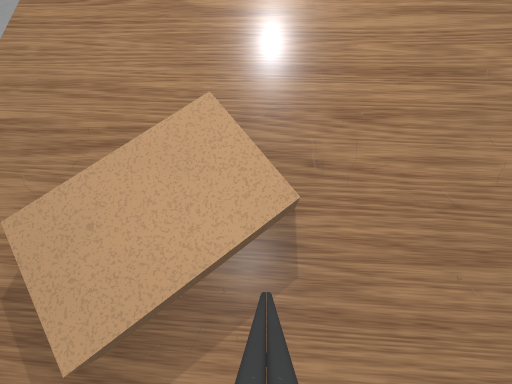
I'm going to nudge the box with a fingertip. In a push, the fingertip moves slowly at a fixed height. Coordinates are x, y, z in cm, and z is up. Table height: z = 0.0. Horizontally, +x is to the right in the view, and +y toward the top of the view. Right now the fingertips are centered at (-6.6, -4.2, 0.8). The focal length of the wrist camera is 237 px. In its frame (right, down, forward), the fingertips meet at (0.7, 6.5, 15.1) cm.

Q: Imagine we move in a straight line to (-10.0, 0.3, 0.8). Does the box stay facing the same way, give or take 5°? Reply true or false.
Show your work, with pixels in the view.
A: The push goes from (266, 294) to (216, 224).
In the view, it goes mostly up.
The center of mass is at (158, 214). Projected to the push's height, it's at (162, 216).
The push's line passes right of the center of mass.
Pushing up, right of the center of mass, turns it counterclockwise.
Answer: false
